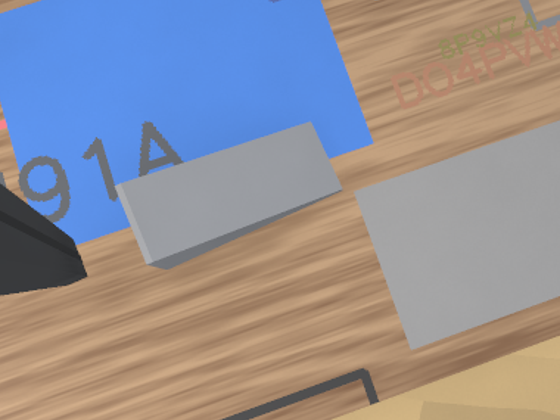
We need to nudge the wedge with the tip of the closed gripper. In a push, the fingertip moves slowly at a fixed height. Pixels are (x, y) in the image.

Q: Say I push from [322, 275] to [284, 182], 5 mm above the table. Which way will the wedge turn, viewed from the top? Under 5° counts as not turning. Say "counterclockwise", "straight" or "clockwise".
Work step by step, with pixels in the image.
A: In the image, it goes mostly up.
The center of mass is at [212, 201].
The push's line passes right of the center of mass.
Pushing up, right of the center of mass, turns it counterclockwise.
Answer: counterclockwise
